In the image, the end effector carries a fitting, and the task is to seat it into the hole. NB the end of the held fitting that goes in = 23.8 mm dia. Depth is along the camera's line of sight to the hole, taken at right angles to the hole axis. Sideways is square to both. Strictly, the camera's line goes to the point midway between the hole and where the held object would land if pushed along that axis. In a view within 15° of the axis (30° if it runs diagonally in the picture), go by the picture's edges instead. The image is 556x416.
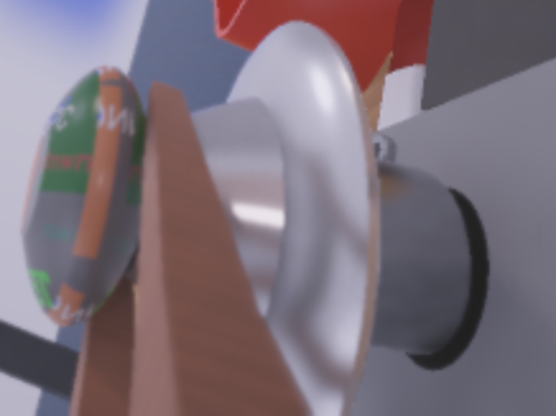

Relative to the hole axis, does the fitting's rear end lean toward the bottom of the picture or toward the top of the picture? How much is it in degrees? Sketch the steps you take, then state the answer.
Tip at (422, 257)
50 mm back along its center line: (98, 188)
If it were straight, that would be at (116, 123)
The difference has a component of 66.3 px toward the bottom of the picture
At about 7.73 px/mm, that's 66.3 / 7.73 = 8.6 mm
Its rear end leans asin(8.6 / 50) = 10° that way, so its tip points toward the top of the picture
So: down, 10 degrees
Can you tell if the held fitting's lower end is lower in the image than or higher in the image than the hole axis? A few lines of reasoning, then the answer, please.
Tip at (422, 257), hole at (435, 272)
Gap along the axis ≈ 2.4 mm
Pushed straight in, it lands at (437, 263)
Its miss has a component of 9.5 px toward the top of the picture
Scale that way ≈ 7.5 px/mm
Offset = 9.5 / 7.5 = 1.3 mm
So: higher
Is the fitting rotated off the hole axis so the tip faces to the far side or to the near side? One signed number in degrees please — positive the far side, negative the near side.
1
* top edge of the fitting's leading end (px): (427, 174)
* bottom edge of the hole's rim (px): (417, 365)
